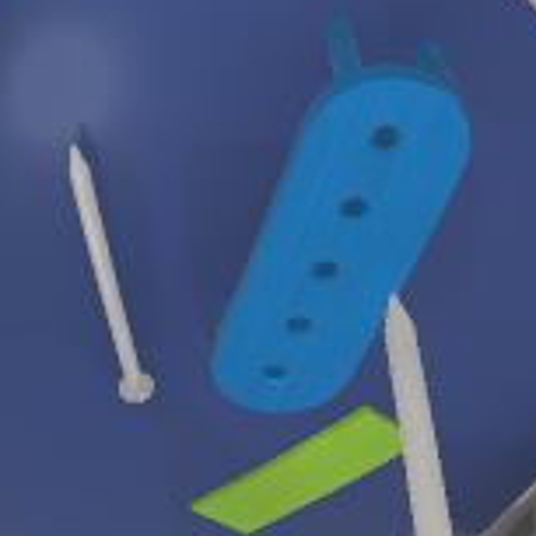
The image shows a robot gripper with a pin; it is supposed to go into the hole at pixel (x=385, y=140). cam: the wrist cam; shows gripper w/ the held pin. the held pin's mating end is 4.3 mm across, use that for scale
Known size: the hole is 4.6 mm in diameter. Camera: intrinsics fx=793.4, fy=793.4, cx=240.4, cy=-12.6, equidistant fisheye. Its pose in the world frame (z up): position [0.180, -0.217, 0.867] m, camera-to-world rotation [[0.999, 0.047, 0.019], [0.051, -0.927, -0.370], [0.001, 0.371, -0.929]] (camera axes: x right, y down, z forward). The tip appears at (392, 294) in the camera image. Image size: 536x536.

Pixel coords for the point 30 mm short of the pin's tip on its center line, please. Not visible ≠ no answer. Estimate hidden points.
(424, 474)

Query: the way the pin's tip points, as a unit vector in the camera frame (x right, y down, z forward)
[-0.01, -0.49, 0.87]

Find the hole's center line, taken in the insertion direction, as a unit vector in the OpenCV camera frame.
[0.00, -0.37, 0.93]

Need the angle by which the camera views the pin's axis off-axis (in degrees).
53°

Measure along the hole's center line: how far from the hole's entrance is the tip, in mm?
29.2 mm

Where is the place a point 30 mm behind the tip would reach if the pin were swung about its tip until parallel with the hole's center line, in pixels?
(428, 458)

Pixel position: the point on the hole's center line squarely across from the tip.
(417, 250)

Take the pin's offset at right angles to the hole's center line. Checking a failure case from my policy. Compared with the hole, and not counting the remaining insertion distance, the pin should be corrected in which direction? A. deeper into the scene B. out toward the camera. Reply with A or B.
B

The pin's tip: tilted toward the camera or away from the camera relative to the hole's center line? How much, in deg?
Toward, 8°

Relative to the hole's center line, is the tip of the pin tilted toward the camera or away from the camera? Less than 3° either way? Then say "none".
Toward

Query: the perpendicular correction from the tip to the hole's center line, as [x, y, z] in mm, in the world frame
[2.2, 8.7, 0.0]

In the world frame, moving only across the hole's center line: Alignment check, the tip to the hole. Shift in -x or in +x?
+x

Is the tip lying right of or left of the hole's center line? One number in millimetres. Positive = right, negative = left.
-5.0

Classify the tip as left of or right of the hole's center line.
Left

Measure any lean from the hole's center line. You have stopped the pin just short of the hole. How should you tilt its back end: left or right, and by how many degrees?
Right, 2°
